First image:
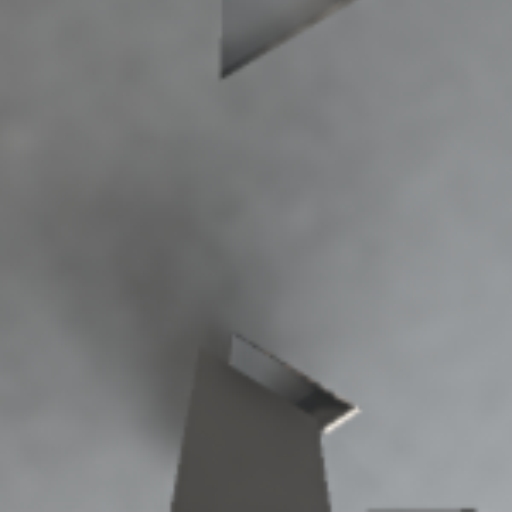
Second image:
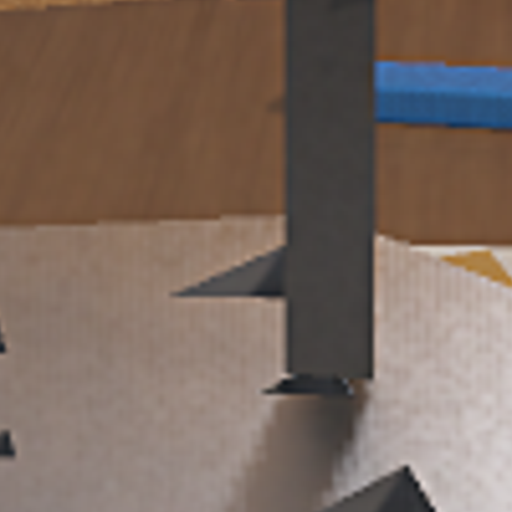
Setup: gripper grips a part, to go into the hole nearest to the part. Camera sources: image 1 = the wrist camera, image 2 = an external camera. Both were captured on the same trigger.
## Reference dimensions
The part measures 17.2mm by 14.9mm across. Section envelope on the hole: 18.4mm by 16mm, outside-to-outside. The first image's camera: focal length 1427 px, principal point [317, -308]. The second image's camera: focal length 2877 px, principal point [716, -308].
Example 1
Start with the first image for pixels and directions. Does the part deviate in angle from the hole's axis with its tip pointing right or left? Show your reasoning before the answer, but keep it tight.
Tip at [238, 420]
30 mm back along its center line: [234, 499]
If it were straight, that would be at [260, 497]
The difference has a component of 25.9 px left
At about 9.61 px/mm, that's 25.9 / 9.61 = 2.7 mm
Its rear end leans asin(2.7 / 30) = 5° that way, so its tip points right
=> right

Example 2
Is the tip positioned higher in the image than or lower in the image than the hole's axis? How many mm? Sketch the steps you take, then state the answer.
Tip at [238, 420], hole at [273, 411]
Gap along the axis ≈ 1.9 mm
Pushed straight in, it lands at [236, 416]
Its miss has a component of 3.2 px down in the image
Scale that way ≈ 8.65 px/mm
Offset = 3.2 / 8.65 = 0.4 mm
=> lower, 0.4 mm
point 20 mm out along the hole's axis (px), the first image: [290, 458]
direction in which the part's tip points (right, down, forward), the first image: [-0.04, 0.22, 0.97]
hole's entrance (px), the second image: [314, 381]
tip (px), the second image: [337, 366]
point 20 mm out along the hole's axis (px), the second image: [304, 279]
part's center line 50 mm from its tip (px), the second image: [337, 103]
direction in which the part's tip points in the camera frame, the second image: [-0.02, 0.99, 0.16]
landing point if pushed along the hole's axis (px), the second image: [338, 375]

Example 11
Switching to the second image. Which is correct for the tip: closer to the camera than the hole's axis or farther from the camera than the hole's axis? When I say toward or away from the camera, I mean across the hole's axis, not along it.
farther
